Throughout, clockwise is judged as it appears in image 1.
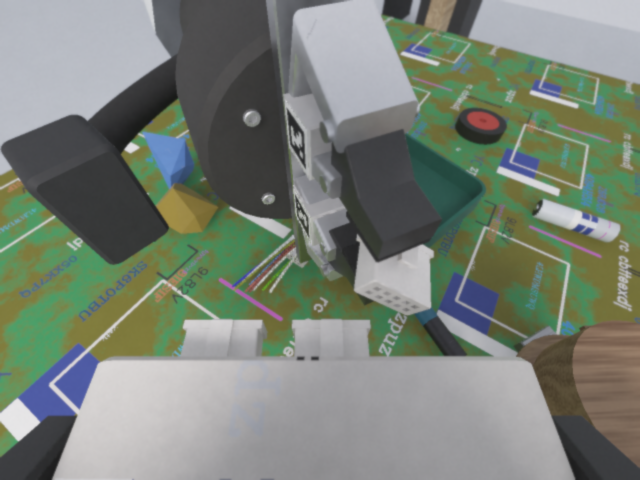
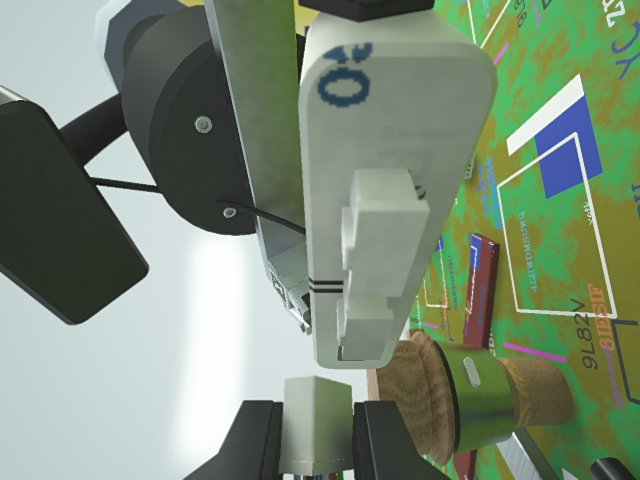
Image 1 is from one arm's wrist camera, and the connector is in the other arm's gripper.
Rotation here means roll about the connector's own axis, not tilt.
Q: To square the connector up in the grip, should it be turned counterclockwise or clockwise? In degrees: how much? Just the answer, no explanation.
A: counterclockwise, 31°
